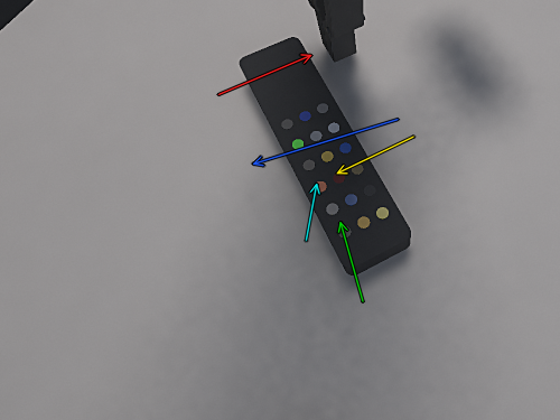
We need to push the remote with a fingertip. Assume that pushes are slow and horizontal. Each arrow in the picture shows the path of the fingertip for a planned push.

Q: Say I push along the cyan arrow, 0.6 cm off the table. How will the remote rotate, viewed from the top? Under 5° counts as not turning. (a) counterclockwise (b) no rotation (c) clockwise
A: a
